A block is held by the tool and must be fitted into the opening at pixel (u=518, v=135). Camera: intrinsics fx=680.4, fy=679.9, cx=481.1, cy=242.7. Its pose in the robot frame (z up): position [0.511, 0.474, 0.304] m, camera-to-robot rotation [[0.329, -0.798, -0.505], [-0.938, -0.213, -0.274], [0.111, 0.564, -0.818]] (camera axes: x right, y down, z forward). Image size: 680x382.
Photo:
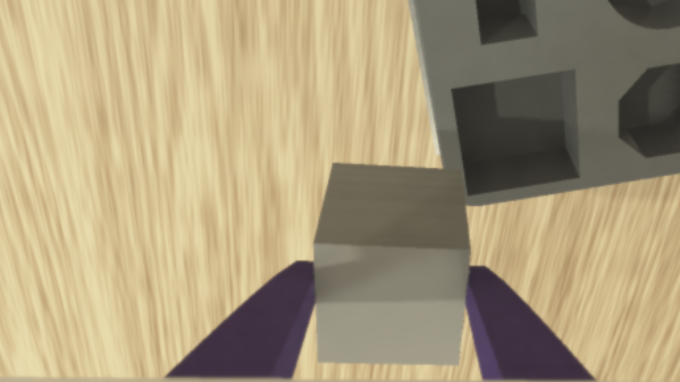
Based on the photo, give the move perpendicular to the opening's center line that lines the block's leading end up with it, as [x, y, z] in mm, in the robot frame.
[17.1, -37.9, 0.0]
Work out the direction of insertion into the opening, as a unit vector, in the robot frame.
[0.00, 0.00, -1.00]
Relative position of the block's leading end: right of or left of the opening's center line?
Left
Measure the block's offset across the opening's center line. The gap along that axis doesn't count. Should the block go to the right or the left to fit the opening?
It should go to the right.
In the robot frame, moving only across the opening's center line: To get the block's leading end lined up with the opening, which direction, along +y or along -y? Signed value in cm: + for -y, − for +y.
3.79
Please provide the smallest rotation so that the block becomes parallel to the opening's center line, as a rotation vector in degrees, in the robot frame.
[2, -1, 0]
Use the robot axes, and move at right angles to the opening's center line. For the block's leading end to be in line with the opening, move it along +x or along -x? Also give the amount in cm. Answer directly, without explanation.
+x, 1.71 cm
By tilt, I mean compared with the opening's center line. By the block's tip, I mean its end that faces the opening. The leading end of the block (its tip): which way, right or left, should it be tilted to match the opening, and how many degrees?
Left, 2°
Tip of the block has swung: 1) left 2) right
2
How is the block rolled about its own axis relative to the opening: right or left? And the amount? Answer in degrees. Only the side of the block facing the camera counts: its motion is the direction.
Right, 13 degrees
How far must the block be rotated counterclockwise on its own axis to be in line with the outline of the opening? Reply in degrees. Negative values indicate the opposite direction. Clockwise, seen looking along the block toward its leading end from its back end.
13
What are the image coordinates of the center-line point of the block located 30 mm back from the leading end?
[392, 283]
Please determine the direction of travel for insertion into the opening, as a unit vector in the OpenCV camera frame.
[-0.11, -0.56, 0.82]
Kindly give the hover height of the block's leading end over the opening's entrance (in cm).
4.26 cm
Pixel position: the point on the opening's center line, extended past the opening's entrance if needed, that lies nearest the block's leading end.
[542, 201]
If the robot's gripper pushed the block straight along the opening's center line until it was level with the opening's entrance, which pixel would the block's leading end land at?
[394, 151]
